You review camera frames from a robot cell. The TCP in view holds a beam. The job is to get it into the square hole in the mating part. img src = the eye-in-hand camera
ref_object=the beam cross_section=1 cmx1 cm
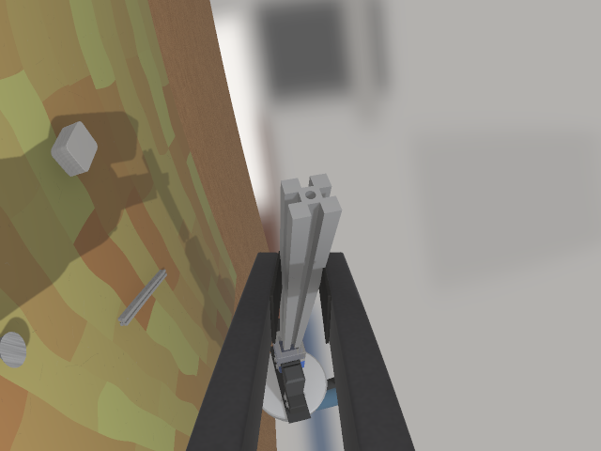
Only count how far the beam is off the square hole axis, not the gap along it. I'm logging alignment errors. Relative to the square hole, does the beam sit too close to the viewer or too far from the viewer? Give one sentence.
It sits too close to the viewer.

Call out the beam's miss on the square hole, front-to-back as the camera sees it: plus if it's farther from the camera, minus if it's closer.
-4.7 mm

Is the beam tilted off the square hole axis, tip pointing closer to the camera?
no

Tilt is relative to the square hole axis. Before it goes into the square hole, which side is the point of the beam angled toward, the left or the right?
It's angled toward the left.

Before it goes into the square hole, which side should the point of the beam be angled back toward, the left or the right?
It should be angled back toward the right.

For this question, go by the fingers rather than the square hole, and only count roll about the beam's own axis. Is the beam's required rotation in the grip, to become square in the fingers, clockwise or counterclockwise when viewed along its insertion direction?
Clockwise

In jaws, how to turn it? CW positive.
+15°

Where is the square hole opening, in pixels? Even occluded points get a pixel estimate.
(288,342)

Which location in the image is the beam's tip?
(290,341)

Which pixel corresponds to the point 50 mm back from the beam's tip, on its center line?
(293,318)

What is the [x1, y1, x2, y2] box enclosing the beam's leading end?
[280, 331, 300, 350]

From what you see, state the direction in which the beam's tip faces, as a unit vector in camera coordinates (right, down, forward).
[-0.06, 0.55, 0.83]

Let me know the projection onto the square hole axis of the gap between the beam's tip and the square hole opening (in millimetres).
16.8 mm

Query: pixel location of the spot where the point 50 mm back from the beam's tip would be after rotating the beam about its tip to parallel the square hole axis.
(288,306)

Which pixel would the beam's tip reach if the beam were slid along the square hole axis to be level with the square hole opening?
(290,349)

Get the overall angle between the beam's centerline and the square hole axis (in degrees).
7°
